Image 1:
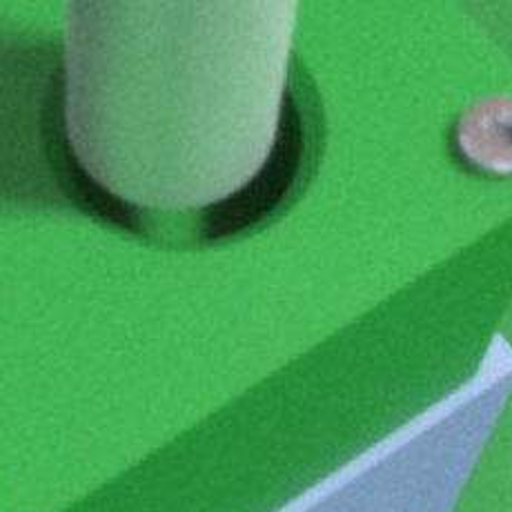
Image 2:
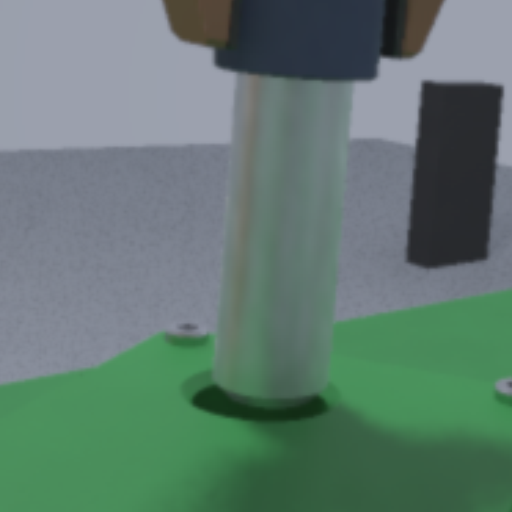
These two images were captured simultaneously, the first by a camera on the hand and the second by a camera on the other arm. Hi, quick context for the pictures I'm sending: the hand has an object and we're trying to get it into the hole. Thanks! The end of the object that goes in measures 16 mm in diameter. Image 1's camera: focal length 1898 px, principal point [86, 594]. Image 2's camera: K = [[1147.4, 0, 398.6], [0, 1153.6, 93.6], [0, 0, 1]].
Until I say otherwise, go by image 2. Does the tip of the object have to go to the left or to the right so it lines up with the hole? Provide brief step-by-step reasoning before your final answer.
Lower end at [269, 392], hole at [261, 391]
Gap along the axis ≈ 0.2 mm
Pushed straight in, it lands at [269, 393]
Its miss has a component of 8.4 px to the right
Scale that way ≈ 7.24 px/mm
Offset = 8.4 / 7.24 = 1.2 mm
=> Left
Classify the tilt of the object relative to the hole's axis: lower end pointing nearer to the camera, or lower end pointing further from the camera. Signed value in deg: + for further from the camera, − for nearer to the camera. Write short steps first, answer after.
If it were straight, the object would be seen about 70° from end-on
It's seen about 70° from end-on
Its upper end leans 70 - 70 = 0°
=> 0
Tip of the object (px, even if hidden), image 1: [170, 131]
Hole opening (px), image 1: [183, 124]
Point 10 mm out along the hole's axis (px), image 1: [190, 48]
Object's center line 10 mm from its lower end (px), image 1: [175, 55]
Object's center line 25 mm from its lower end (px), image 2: [284, 213]
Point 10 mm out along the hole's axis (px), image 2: [266, 320]
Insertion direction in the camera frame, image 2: [-0.09, 0.99, 0.08]
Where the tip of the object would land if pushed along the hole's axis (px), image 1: [169, 132]
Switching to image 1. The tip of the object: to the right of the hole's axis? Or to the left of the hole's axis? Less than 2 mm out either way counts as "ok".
ok
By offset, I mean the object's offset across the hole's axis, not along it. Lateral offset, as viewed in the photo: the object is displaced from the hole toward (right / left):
Left
